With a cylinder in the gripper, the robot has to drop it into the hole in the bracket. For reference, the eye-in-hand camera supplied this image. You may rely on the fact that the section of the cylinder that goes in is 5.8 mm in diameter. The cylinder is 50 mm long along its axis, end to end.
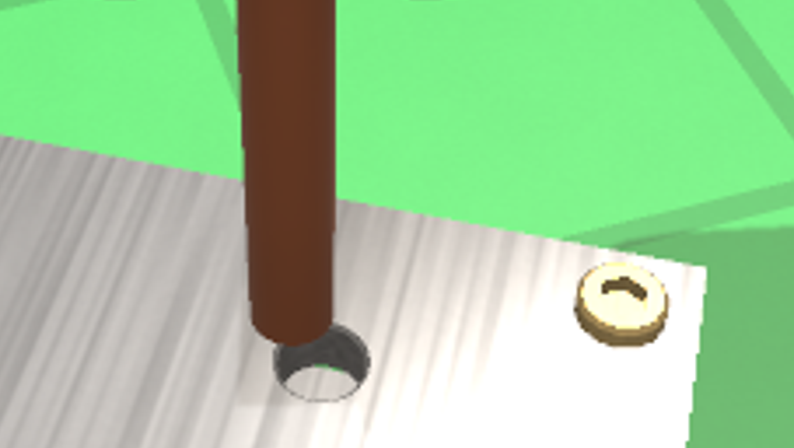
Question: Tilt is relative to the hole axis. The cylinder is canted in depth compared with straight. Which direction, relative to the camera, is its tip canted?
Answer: Toward the camera
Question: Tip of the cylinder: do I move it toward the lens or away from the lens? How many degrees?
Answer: Away from the lens, 2°
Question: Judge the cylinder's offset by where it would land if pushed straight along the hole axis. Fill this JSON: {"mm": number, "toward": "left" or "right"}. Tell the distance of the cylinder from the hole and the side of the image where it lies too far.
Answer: {"mm": 2.0, "toward": "left"}
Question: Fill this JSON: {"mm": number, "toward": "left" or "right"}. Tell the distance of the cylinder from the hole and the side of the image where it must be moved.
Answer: {"mm": 2.0, "toward": "right"}
